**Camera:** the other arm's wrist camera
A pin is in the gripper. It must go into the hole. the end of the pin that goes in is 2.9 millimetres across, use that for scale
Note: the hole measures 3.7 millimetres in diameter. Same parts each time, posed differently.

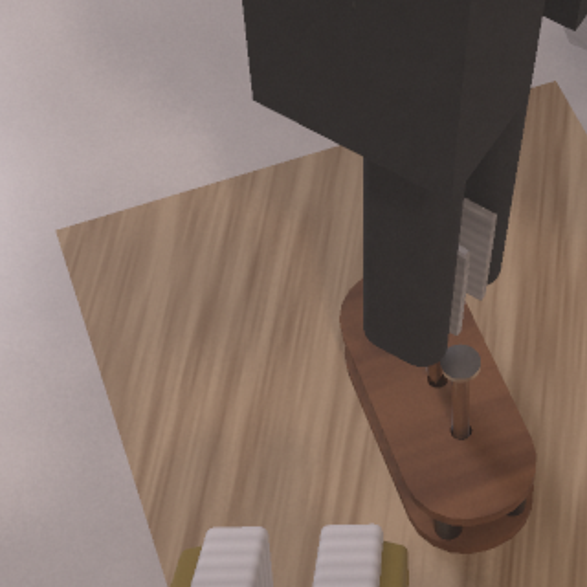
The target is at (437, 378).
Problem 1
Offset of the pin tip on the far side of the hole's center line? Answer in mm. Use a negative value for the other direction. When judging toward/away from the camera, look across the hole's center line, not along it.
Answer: -1.0
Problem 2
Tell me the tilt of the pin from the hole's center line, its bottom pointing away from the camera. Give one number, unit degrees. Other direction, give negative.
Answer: 0
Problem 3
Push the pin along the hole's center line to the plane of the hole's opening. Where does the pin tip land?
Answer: (435, 383)
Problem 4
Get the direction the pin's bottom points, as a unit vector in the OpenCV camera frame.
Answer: [-0.02, 0.49, 0.87]
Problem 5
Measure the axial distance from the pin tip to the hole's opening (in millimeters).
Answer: 0.2 mm

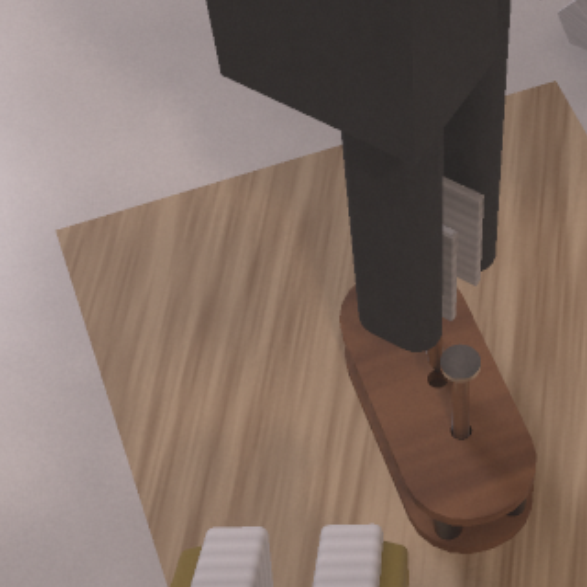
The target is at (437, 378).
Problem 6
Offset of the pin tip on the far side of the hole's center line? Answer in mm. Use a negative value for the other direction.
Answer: 1.2
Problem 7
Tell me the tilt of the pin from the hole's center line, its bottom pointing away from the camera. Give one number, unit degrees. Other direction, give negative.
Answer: -1
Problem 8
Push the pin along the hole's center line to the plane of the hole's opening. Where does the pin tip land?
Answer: (437, 372)
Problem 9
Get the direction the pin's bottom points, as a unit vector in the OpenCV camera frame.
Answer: [0.02, 0.50, 0.86]
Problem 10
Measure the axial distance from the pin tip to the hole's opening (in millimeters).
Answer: 0.2 mm

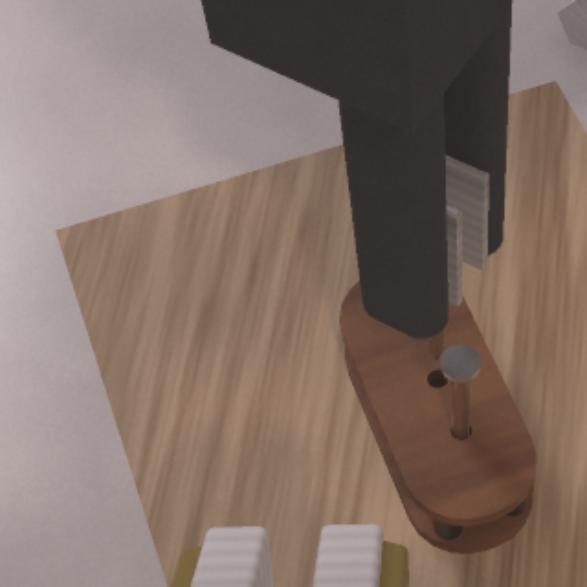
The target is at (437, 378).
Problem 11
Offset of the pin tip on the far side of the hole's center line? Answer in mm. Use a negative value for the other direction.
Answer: -0.1
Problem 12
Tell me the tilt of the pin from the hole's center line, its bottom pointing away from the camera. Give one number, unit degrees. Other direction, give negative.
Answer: 0
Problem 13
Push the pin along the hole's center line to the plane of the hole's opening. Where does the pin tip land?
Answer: (437, 379)
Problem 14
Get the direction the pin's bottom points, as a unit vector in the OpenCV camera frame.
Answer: [-0.02, 0.49, 0.87]
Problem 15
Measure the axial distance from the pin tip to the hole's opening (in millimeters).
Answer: 6.6 mm

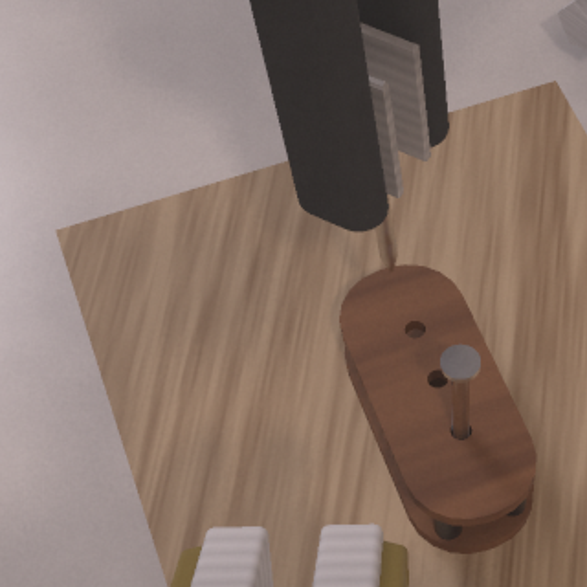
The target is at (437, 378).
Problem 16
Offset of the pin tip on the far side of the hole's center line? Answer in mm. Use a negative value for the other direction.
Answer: 6.1
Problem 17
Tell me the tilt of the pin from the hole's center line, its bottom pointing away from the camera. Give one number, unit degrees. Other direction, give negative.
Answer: -1
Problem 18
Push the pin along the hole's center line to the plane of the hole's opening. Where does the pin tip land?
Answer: (398, 351)
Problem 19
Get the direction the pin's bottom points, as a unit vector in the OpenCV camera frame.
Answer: [0.03, 0.50, 0.86]
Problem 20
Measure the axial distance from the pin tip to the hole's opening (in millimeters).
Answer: 24.1 mm

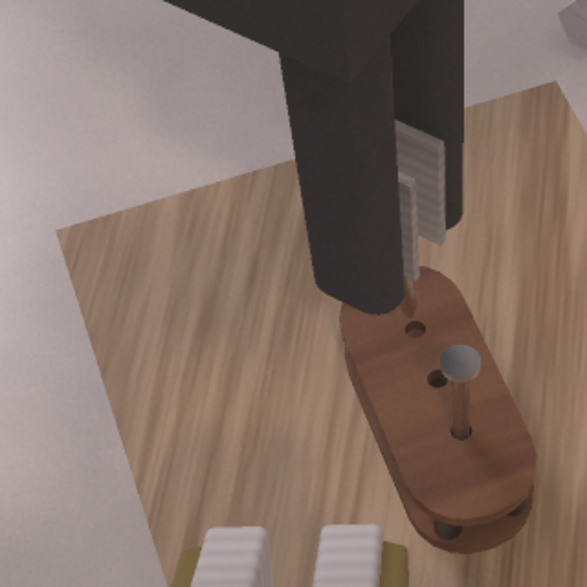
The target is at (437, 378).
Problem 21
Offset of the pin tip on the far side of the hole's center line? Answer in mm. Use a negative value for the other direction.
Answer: 1.8
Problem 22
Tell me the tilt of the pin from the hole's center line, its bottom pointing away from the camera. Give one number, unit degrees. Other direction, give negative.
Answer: 7
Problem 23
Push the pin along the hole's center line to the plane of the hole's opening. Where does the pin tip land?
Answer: (414, 371)
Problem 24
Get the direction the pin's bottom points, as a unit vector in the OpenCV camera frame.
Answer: [0.04, 0.38, 0.93]
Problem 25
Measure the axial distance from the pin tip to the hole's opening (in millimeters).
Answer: 16.8 mm

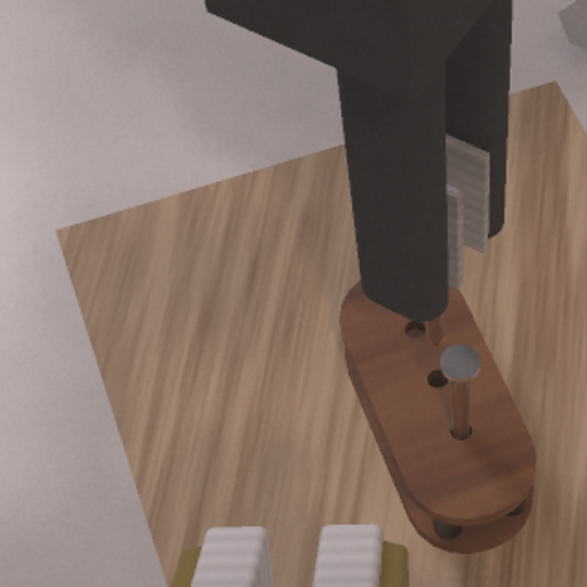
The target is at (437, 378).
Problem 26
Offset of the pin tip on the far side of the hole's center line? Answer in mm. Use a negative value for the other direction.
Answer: 0.2
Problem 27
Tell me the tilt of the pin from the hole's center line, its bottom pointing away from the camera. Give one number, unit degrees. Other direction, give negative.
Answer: 0
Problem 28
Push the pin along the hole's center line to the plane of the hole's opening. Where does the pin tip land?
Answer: (437, 377)
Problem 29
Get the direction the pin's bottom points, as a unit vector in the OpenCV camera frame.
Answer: [-0.02, 0.49, 0.87]
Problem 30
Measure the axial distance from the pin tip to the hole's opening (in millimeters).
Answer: 10.3 mm

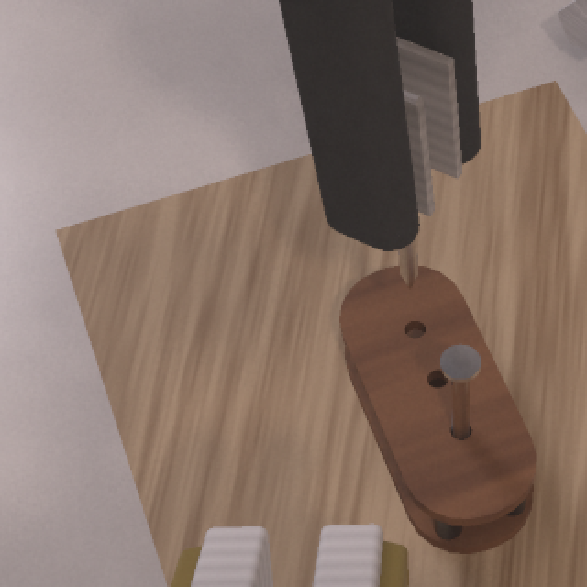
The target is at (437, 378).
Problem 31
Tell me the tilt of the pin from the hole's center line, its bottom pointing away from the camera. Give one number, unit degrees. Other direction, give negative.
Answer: 0
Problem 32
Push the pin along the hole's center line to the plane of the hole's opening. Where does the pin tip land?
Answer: (416, 379)
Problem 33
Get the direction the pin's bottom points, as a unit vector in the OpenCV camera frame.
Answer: [-0.02, 0.49, 0.87]
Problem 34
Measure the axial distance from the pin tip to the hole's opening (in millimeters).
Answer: 27.7 mm

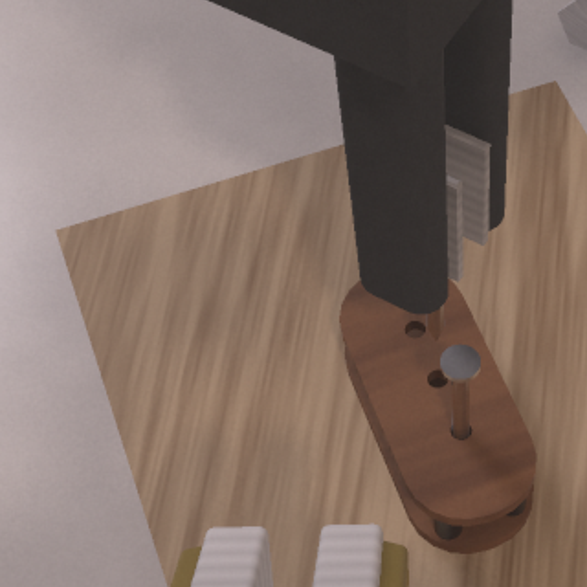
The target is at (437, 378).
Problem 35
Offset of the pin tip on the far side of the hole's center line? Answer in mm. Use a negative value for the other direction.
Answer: 0.0
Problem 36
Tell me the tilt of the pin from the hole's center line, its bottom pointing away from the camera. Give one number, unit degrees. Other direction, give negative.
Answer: 0
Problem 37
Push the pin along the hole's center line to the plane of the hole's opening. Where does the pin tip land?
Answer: (437, 378)
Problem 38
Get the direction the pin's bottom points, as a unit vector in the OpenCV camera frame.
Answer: [-0.02, 0.49, 0.87]
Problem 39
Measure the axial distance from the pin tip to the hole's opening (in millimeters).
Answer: 12.6 mm
